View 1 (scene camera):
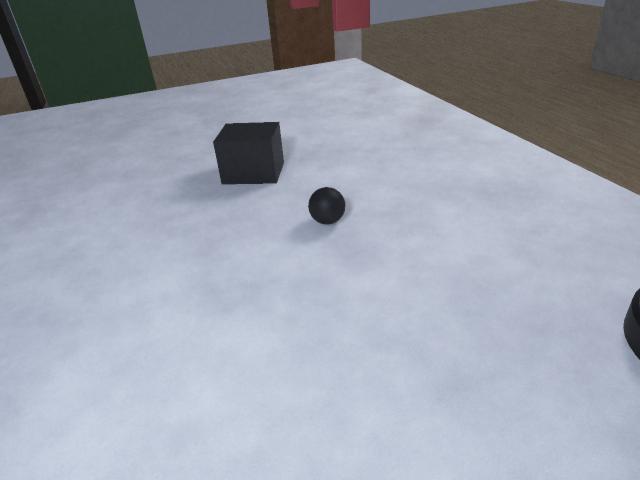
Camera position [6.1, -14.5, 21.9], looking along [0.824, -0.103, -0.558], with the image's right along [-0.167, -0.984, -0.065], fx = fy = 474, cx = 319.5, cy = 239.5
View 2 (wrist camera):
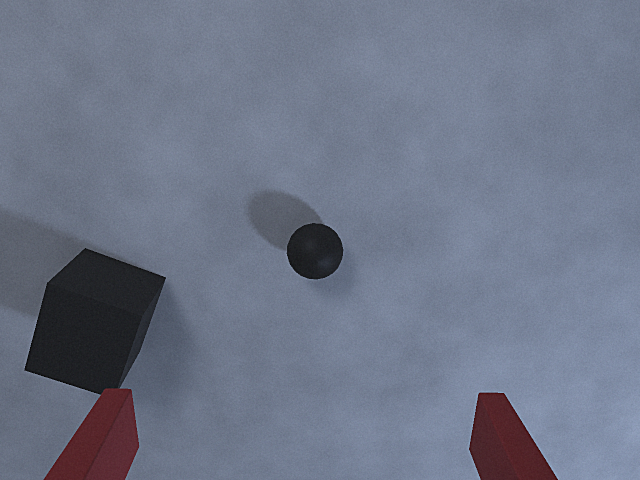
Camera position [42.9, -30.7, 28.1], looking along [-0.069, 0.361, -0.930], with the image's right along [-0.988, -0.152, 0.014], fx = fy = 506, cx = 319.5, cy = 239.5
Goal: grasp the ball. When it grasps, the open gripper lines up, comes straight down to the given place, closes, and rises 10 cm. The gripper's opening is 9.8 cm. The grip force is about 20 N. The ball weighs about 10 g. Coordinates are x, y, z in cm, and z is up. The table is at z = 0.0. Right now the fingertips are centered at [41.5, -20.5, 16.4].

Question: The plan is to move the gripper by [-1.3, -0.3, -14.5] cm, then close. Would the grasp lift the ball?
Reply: Yes.

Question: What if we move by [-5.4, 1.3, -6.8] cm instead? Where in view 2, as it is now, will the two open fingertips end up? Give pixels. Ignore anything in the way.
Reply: [314, 346] and [540, 349]
